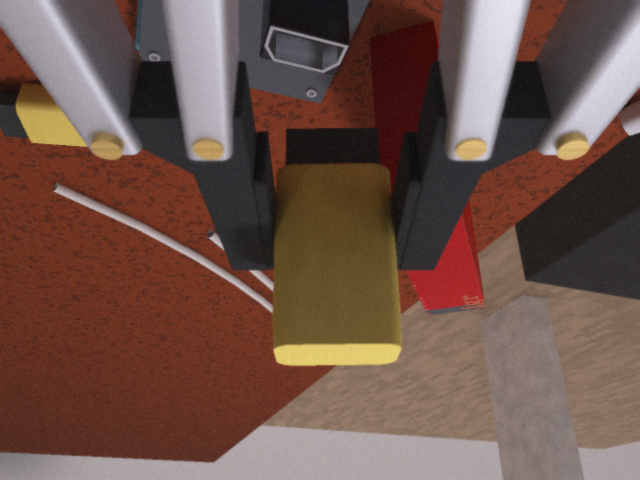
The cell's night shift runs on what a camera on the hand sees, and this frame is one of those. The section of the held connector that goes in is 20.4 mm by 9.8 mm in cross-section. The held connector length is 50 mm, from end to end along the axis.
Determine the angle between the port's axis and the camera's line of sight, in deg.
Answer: 43°
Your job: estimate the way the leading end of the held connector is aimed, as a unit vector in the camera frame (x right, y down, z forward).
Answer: [-0.01, -0.89, 0.45]
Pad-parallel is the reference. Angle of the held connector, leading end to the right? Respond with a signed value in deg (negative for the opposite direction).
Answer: -1
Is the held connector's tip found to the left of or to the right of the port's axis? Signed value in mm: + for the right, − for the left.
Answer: 7.0
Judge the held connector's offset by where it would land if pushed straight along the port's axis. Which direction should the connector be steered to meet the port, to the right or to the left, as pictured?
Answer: It should be steered to the left.
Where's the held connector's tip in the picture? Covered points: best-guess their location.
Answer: [331, 140]
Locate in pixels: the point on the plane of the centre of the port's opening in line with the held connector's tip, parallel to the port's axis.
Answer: [329, 14]
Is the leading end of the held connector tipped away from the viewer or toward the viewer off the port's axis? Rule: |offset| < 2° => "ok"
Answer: Toward
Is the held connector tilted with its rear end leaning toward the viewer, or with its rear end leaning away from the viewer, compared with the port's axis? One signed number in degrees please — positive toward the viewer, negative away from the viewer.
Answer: -3
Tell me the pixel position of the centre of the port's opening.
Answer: [304, 51]
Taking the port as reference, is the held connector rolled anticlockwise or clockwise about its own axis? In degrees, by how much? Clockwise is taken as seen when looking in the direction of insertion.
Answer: Anticlockwise, 18°
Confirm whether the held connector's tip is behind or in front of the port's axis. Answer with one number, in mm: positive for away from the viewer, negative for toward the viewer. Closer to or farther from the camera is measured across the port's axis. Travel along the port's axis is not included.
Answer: -12.8
